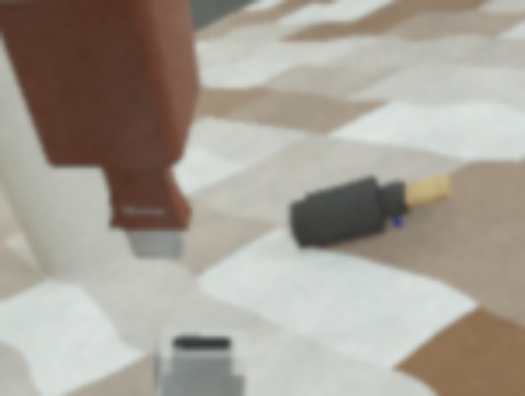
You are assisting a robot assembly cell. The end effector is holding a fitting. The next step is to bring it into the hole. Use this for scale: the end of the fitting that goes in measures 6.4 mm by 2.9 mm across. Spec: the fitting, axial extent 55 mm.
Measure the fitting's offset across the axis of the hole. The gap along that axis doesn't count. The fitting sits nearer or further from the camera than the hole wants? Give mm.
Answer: Further, 5 mm.
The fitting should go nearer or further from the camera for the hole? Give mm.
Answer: Nearer, 5 mm.
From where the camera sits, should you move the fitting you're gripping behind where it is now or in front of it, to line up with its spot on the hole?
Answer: In front
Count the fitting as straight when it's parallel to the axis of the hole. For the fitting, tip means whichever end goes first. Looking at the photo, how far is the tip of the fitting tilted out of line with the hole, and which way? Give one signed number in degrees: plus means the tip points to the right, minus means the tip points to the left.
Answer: 9°
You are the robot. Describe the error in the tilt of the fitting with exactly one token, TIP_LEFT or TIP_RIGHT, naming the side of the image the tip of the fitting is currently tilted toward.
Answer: TIP_RIGHT
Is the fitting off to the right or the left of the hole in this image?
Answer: The left
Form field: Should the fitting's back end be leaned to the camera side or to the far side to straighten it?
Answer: The back end should be leaned 25° to the far side.
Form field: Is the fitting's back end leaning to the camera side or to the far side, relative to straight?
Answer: The back end leans 25° to the camera side.
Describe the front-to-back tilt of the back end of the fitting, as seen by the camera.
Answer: Leaning toward the camera
